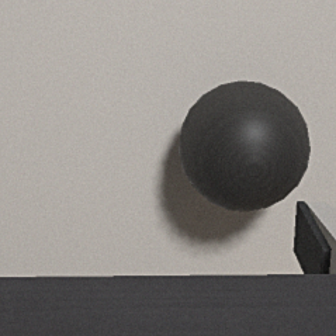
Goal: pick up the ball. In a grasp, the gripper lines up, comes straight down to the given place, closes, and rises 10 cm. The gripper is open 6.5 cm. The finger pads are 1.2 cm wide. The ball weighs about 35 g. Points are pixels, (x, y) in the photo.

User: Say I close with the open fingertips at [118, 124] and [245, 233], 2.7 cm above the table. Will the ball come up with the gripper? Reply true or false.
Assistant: false
